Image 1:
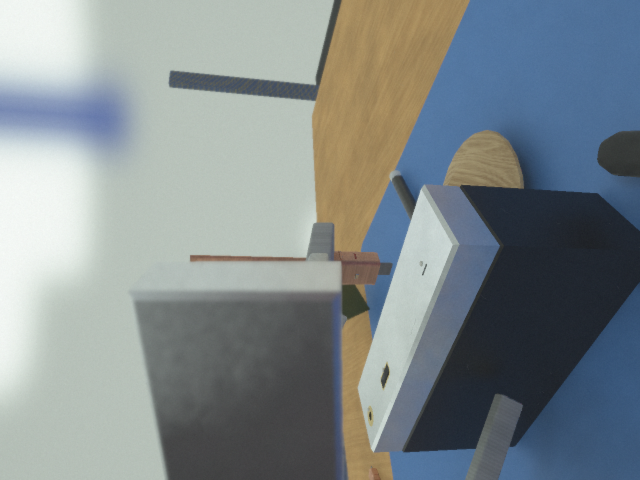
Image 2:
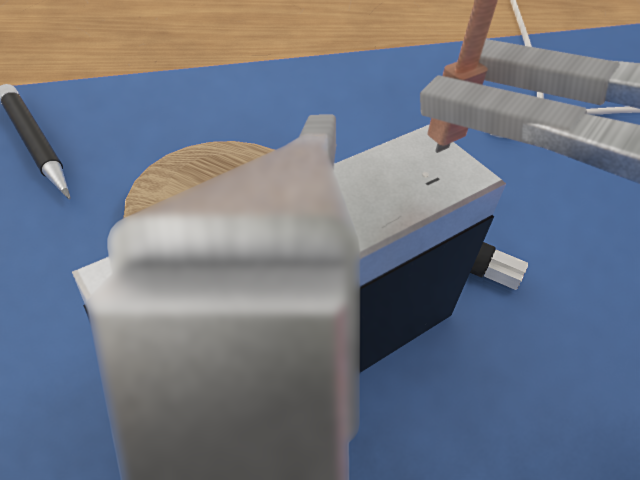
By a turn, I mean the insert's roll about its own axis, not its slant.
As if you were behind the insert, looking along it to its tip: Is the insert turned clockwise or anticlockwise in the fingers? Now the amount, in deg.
clockwise, 17°
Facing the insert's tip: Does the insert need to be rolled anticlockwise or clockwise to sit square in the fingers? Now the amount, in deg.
clockwise, 17°
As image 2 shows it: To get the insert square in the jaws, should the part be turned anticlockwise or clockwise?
anticlockwise
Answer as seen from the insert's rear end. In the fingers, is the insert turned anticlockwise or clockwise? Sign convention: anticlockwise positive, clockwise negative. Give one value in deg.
-17
